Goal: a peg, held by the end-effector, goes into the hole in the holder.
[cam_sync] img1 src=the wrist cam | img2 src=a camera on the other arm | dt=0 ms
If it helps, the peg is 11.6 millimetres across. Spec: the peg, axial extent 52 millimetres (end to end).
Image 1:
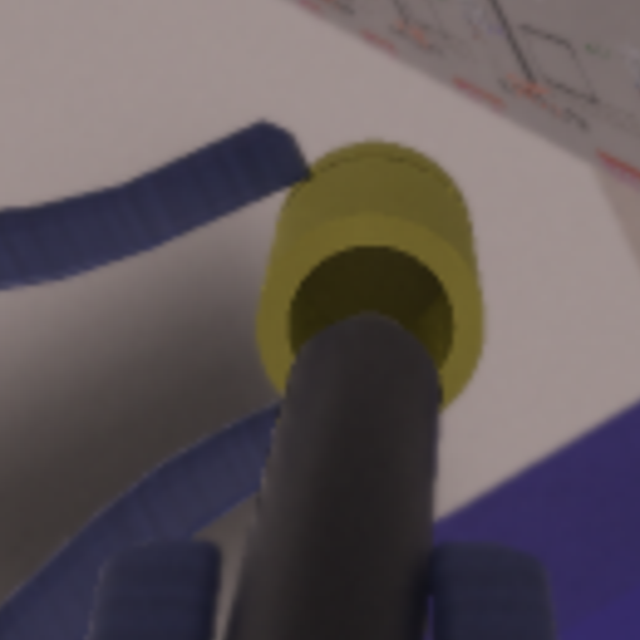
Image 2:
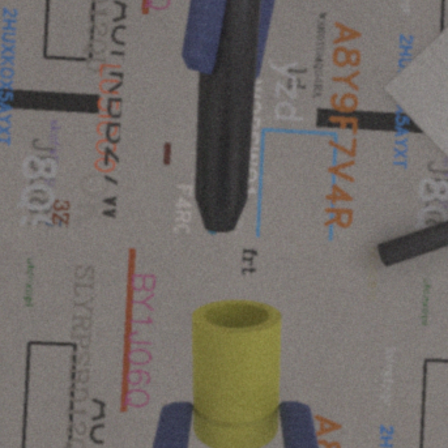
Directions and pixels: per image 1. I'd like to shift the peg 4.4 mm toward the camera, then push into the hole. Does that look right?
No. That move goes the wrong way. Tilt the peg's tail end 3° right and 5° toward the camera, pivoting on its tip. Move the peg 4.4 mm away from the camera. Then guide it straight in.
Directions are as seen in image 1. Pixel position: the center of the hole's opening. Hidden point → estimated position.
x=370, y=326
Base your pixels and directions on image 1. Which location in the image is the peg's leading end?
x=370, y=353
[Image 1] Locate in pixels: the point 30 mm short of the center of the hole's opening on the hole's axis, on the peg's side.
x=365, y=461
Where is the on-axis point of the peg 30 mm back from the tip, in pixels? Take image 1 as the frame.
x=338, y=557
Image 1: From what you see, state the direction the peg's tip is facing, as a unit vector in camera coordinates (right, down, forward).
[0.03, -0.19, 0.98]
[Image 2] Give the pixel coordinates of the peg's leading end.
x=219, y=228
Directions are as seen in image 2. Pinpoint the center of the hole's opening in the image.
x=236, y=314
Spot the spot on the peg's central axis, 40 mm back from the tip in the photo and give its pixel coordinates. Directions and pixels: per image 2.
x=229, y=33
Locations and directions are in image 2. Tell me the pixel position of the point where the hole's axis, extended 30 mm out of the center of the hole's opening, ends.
x=237, y=182
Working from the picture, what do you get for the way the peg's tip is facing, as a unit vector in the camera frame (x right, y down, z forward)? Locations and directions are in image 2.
[-0.07, 0.95, 0.30]
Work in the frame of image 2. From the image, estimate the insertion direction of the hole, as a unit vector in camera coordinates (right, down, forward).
[-0.01, 0.97, 0.23]
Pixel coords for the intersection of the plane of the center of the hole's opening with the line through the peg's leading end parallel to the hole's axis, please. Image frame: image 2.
x=219, y=311
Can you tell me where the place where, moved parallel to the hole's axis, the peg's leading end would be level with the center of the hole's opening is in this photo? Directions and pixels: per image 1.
x=373, y=277
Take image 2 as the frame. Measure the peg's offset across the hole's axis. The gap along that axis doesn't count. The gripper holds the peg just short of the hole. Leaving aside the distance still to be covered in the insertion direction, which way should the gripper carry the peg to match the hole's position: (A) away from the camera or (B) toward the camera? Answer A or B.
B
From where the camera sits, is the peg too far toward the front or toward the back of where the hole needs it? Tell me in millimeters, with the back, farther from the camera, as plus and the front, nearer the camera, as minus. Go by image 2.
+2.2 mm
